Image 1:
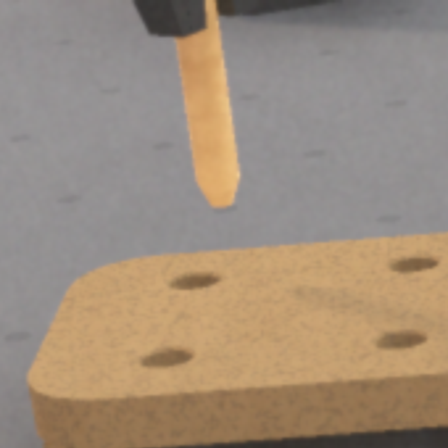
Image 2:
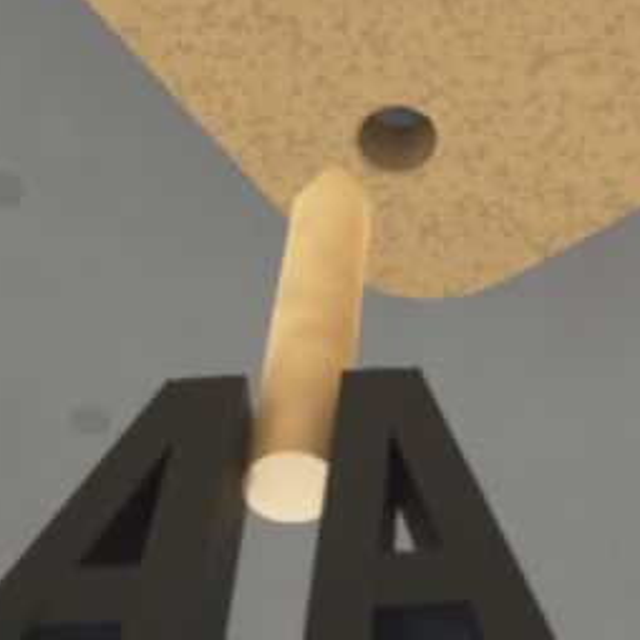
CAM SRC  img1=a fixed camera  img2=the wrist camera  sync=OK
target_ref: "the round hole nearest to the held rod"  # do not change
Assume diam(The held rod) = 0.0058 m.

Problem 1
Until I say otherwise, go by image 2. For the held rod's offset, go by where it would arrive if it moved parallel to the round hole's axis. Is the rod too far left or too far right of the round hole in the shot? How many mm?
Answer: Left, 4.4 mm

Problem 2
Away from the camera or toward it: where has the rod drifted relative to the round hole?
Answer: Toward it

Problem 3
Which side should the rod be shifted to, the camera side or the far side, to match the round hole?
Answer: The far side, 2.7 mm.
